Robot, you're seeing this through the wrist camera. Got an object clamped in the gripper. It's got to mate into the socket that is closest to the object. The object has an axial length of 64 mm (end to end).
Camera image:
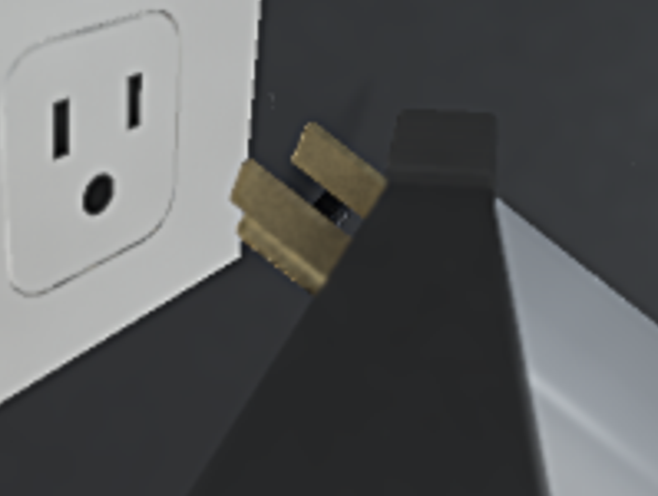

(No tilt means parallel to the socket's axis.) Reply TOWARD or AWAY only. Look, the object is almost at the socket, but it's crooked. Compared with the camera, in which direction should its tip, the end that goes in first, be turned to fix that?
AWAY

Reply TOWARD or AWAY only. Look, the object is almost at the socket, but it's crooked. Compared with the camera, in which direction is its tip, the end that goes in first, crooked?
TOWARD

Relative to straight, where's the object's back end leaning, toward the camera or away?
It's leaning away from the camera.

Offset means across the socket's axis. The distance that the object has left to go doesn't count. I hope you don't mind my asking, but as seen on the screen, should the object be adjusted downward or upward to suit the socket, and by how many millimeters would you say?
Downward, 3.9 mm

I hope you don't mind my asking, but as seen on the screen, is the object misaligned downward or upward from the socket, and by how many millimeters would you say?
Upward, 3.9 mm

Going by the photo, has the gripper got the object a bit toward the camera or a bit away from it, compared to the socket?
A bit away from the camera, 4.9 mm.

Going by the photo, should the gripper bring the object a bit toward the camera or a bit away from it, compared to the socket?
A bit toward the camera, 4.9 mm.

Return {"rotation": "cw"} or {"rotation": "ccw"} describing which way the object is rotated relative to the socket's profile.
{"rotation": "ccw"}

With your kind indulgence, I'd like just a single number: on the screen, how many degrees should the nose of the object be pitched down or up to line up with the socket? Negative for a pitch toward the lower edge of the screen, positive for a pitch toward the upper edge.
-15°

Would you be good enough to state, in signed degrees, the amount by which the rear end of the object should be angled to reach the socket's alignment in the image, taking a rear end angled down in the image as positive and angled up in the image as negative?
-15°
